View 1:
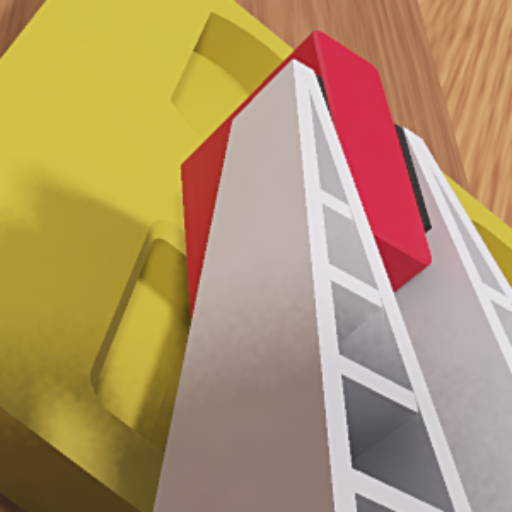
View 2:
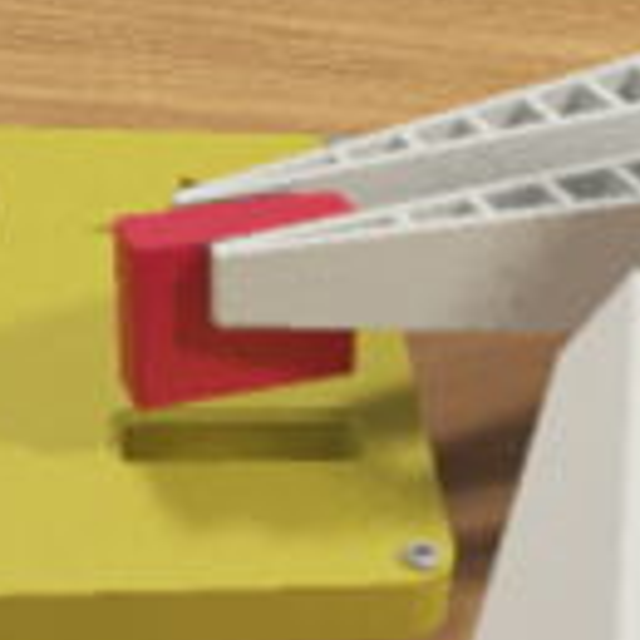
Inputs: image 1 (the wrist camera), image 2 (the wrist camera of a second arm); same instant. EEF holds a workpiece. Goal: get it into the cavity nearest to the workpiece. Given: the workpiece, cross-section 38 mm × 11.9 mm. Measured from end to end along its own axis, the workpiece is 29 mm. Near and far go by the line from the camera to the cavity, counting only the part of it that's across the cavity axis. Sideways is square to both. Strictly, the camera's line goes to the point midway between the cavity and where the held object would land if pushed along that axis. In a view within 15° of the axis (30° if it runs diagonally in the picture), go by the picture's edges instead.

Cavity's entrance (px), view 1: [171, 328]
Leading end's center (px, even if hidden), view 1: [219, 272]
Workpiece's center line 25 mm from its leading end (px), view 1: [348, 155]
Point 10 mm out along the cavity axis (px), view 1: [216, 286]
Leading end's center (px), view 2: [239, 376]
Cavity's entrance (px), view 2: [238, 433]
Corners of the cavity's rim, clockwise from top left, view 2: [121, 413], [349, 411], [356, 454], [119, 456]
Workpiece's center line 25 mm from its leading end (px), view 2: [240, 239]
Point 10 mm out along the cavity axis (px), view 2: [239, 383]
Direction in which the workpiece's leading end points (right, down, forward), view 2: [-0.10, 0.83, 0.55]
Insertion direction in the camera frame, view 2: [-0.10, 0.82, 0.56]
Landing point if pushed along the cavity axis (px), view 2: [238, 437]
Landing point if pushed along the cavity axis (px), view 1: [165, 322]
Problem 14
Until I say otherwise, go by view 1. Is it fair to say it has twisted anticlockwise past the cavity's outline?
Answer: Yes
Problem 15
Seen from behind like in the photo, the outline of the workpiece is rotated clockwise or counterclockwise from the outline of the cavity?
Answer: counterclockwise
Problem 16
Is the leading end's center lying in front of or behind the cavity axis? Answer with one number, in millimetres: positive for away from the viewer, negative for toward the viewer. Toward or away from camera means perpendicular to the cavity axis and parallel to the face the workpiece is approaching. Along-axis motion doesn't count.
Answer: -0.3
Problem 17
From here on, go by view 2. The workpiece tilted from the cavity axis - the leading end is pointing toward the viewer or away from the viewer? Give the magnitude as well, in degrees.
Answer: Toward, 1°
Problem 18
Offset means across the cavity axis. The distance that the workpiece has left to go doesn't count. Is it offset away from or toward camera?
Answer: Toward
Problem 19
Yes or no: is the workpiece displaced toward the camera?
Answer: Yes
